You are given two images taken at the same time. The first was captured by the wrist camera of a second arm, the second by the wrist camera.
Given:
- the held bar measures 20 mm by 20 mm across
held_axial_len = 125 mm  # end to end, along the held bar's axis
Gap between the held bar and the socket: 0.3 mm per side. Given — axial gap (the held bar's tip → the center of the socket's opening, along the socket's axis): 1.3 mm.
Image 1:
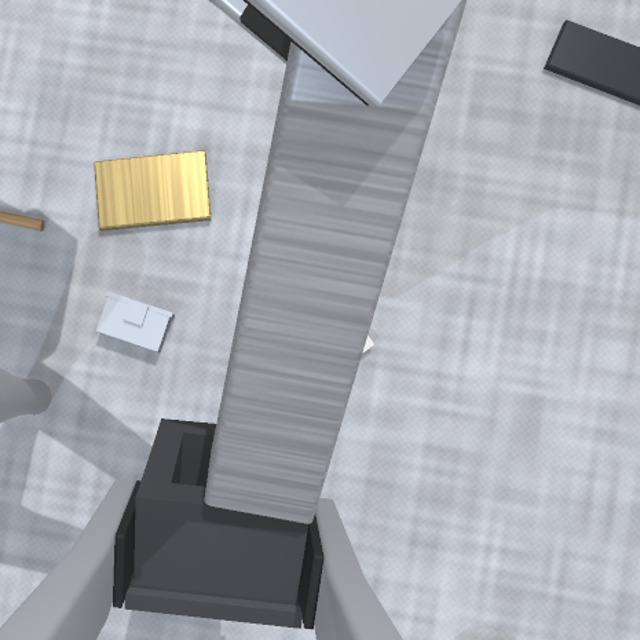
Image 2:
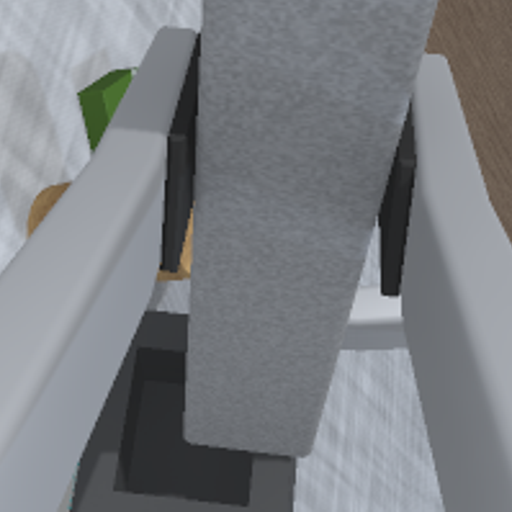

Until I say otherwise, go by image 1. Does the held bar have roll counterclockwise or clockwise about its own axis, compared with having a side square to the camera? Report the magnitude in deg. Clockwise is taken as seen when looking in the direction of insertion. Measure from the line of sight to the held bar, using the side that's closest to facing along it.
Counterclockwise, 7.6 deg
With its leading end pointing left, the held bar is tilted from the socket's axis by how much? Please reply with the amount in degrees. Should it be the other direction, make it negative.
+5.7
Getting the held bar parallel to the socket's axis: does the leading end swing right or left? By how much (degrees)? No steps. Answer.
Right, 5.7 deg
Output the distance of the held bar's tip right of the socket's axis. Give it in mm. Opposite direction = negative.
+6.9
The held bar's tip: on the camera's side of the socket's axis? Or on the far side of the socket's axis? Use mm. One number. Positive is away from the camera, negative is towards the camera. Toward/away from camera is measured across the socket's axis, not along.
-9.0
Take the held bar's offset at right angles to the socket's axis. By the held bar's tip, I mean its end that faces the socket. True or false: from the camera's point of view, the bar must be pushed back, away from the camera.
True
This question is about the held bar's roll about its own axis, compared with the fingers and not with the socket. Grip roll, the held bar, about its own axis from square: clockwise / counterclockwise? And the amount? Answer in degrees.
Counterclockwise, 0.1 deg
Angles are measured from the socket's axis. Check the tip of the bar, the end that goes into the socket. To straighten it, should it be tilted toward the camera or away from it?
Toward the camera
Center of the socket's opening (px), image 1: (226, 460)
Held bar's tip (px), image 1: (258, 482)
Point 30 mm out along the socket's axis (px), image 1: (238, 325)
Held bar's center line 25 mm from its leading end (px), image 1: (286, 367)
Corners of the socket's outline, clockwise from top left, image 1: (183, 432), (274, 441), (277, 493), (171, 483)
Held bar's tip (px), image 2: (254, 382)
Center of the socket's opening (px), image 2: (190, 423)
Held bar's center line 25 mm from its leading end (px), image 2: (264, 317)
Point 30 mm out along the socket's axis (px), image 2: (184, 369)
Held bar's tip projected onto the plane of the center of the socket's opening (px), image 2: (253, 384)
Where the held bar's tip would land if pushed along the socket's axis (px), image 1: (258, 488)
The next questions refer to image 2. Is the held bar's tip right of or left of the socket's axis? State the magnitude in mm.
Right, 9.8 mm
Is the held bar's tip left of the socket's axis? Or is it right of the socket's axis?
Right
